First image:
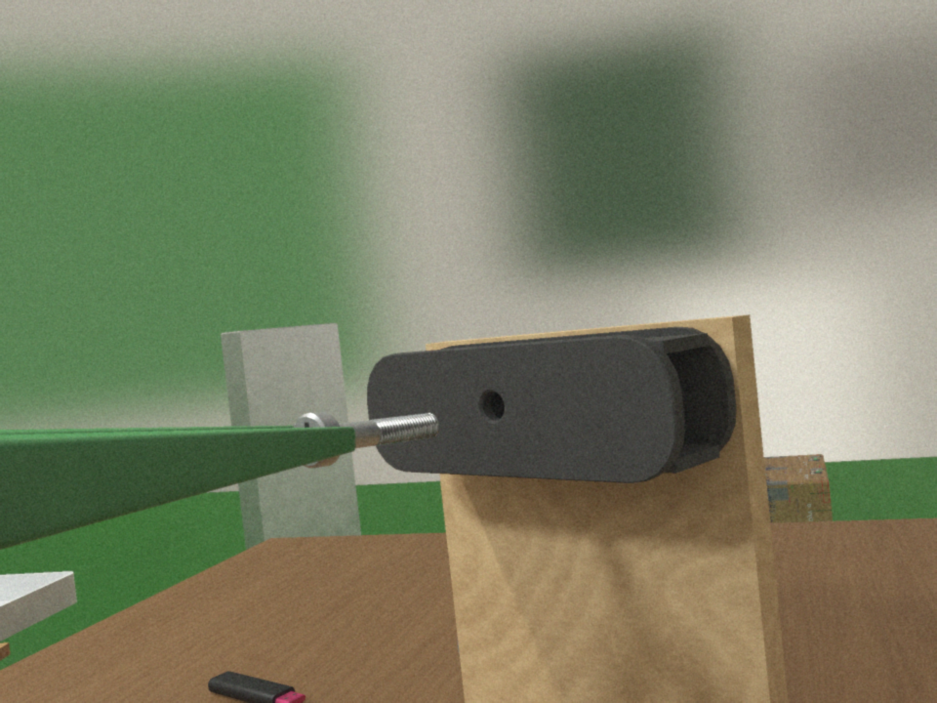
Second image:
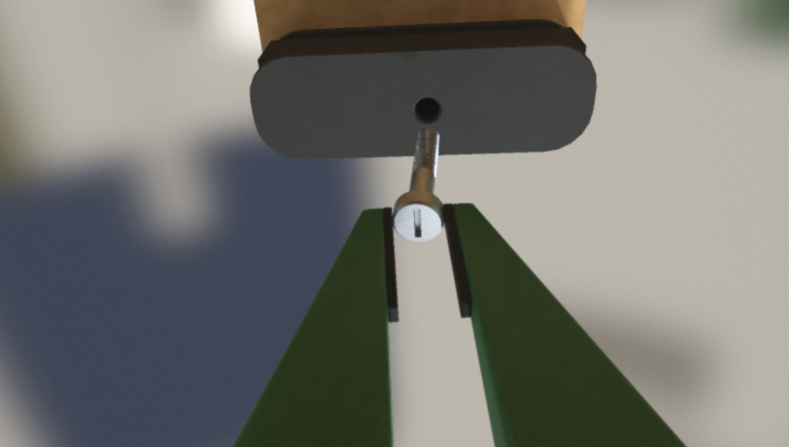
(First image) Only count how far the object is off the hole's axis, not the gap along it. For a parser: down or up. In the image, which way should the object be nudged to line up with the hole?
up
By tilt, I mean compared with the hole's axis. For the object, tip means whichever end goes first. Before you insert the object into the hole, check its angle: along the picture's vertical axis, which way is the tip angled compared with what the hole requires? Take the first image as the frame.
Down
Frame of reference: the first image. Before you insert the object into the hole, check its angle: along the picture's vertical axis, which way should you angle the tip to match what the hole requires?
Up
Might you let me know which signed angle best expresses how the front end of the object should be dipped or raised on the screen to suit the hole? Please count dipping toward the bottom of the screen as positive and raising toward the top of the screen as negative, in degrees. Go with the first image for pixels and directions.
-3°
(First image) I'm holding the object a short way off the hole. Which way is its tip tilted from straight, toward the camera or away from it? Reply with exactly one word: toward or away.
away
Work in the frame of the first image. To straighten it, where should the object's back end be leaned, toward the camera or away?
It should be leaned away from the camera.
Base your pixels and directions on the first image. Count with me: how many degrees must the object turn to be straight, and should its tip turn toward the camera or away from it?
5 degrees, toward the camera.
